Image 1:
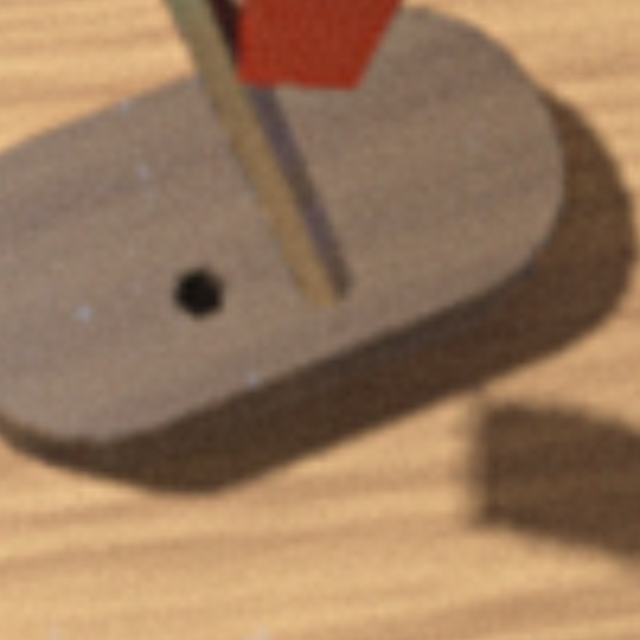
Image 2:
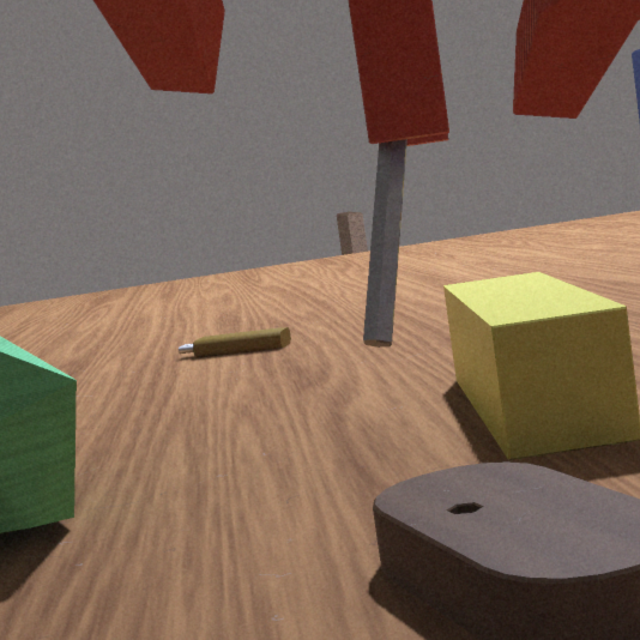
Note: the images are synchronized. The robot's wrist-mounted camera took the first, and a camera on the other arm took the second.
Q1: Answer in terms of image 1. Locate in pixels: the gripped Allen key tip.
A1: [326, 287]

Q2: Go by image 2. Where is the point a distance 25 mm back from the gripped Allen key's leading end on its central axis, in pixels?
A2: [391, 159]

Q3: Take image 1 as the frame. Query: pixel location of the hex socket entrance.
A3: [201, 292]

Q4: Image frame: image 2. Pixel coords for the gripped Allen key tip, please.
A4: [377, 344]

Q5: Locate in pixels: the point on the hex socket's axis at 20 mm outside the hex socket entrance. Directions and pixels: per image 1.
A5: [218, 197]

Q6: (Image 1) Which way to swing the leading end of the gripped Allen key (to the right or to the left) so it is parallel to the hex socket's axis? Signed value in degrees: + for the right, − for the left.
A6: -22

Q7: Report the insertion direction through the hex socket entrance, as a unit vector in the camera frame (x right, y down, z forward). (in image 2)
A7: [0.14, 0.99, 0.09]

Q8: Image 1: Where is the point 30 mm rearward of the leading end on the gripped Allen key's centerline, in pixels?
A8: [204, 11]

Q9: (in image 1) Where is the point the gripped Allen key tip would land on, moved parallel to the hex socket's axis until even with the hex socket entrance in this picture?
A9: [289, 393]

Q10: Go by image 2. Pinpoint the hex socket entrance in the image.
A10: [464, 508]

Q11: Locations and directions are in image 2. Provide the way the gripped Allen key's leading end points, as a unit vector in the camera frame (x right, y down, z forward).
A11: [-0.07, 0.97, -0.25]

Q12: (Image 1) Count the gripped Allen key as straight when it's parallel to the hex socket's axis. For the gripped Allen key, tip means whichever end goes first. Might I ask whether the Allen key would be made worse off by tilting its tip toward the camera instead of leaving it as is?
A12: Yes

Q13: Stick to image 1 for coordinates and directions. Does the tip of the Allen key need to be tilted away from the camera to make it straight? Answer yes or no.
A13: yes

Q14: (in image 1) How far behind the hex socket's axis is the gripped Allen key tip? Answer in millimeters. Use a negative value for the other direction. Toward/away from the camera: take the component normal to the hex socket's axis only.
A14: -6

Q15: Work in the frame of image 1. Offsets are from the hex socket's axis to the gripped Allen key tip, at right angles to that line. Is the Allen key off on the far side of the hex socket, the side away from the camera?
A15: No

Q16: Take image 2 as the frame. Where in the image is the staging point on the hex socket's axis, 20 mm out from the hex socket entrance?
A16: [445, 363]

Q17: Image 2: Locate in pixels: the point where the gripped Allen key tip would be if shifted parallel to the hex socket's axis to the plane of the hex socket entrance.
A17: [404, 533]
